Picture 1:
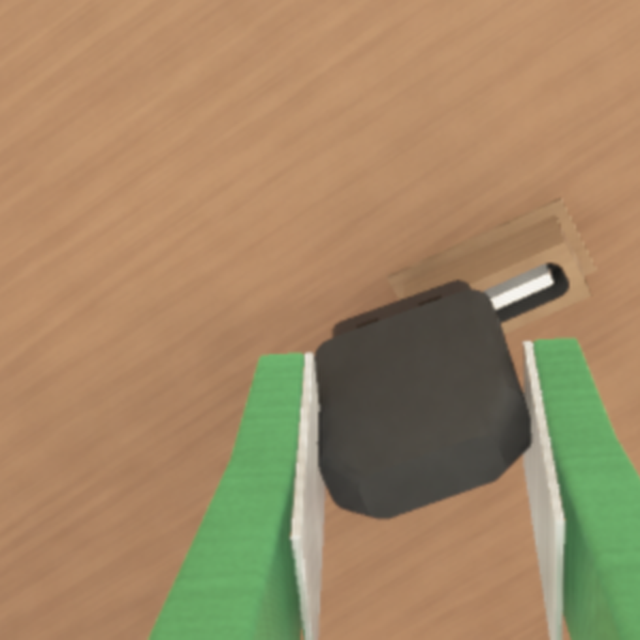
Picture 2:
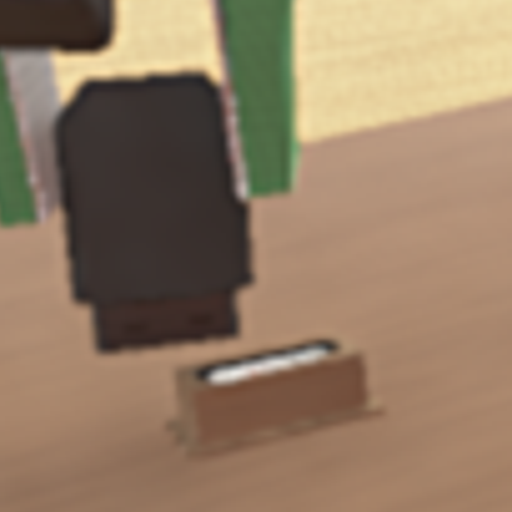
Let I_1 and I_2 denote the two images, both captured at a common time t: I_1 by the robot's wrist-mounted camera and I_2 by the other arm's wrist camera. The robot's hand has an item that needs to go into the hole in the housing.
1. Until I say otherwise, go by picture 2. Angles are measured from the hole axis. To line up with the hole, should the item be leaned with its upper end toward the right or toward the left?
Its upper end should be leaned toward the left.
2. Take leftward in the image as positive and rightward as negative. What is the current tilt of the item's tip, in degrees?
3°
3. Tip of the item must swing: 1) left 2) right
2
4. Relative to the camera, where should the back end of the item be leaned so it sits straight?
Toward the camera
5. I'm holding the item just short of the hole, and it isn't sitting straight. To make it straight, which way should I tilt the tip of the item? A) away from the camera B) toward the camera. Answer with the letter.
A
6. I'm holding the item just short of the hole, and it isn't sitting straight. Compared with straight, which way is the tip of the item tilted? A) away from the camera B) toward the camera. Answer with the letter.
B
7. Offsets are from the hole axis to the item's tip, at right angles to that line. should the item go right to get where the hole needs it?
yes
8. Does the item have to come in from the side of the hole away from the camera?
Yes
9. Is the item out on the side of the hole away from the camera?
Yes
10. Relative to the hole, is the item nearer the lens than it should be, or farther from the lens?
Farther
